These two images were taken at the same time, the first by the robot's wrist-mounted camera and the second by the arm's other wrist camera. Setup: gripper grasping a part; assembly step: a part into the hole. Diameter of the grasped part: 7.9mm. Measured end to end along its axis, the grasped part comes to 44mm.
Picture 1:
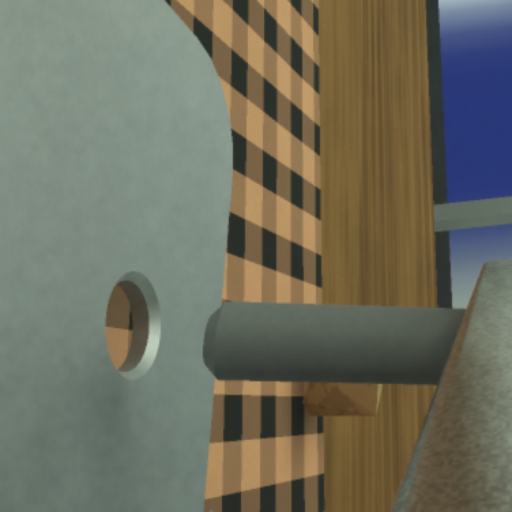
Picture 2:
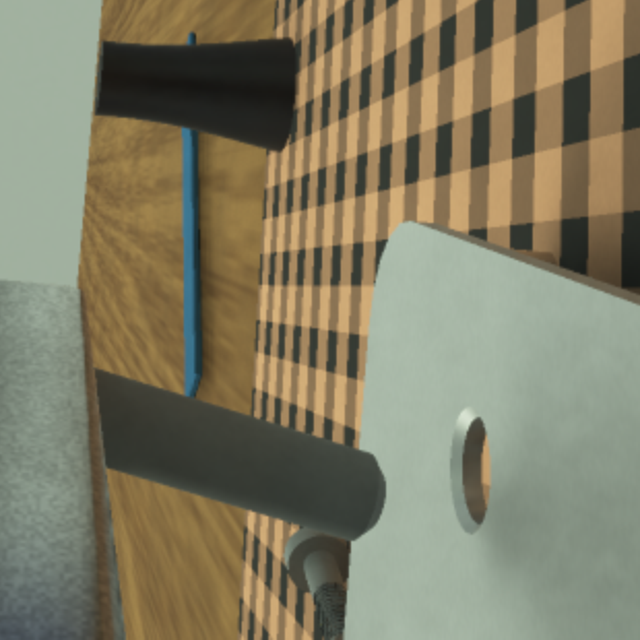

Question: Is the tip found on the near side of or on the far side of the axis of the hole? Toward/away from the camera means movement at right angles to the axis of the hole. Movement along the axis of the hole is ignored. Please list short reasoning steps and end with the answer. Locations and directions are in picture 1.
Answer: Picture 1: tip at (209, 339), hole at (134, 324)
Picture 2: tip at (373, 500), hole at (469, 469)
Let g be the gap along the axis, d the offset away from picture 1's camera, and s the offset downward in picture 1
s ≈ 2.4 mm
In picture 1 it looks 7.0 mm out along the axis: 0.88 g + 0.48 d - 0.01 s = 7.0
In picture 2 it looks 3.3 mm across the axis (down is positive): -1.0 d - 0.02 s = 3.3
Solving: g = 9.8 mm, d = -3.3 mm
So: near side

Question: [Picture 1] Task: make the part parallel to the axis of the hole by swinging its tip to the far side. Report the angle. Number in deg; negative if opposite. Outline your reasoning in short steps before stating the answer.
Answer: If it were straight, the part would be seen about 65° from end-on
It's seen about 77° from end-on
Its rear end leans 77 - 65 = 12° to the far side, so its tip points to the near side
So: 12
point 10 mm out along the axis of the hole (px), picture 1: (224, 315)
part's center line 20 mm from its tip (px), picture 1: (405, 345)
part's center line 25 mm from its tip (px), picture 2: (115, 422)
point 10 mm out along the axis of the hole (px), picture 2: (364, 461)
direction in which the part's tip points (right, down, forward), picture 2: [0.94, 0.32, 0.13]
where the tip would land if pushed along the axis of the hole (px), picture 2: (478, 508)
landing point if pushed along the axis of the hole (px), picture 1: (118, 349)

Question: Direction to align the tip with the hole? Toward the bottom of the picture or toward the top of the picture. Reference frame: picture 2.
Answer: up

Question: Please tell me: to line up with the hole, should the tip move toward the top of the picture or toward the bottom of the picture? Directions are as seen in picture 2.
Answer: up
